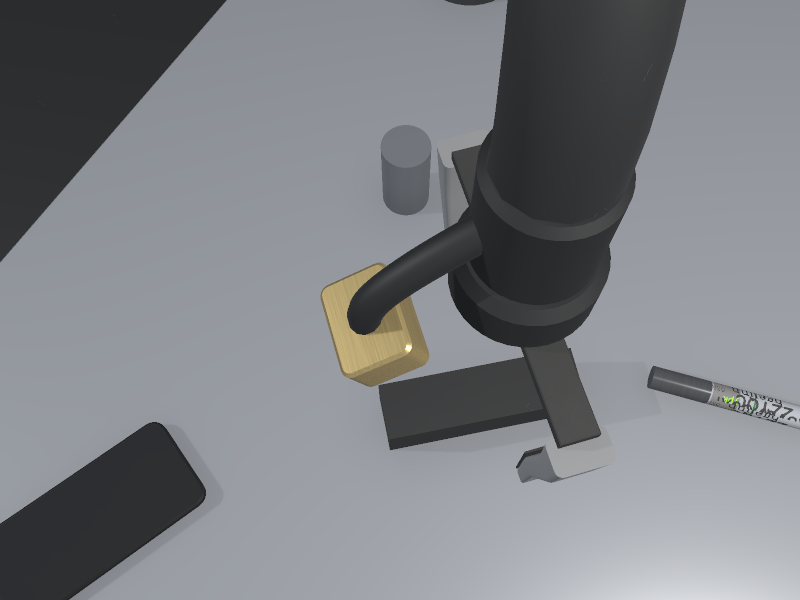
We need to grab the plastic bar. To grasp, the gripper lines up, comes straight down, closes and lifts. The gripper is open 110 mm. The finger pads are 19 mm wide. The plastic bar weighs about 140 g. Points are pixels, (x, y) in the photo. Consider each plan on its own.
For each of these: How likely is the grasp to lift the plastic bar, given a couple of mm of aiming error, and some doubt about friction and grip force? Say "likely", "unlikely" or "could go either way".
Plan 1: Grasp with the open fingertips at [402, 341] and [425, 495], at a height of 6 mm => likely
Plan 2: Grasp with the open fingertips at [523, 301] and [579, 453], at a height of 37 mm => unlikely
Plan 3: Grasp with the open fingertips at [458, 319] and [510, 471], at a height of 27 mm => likely
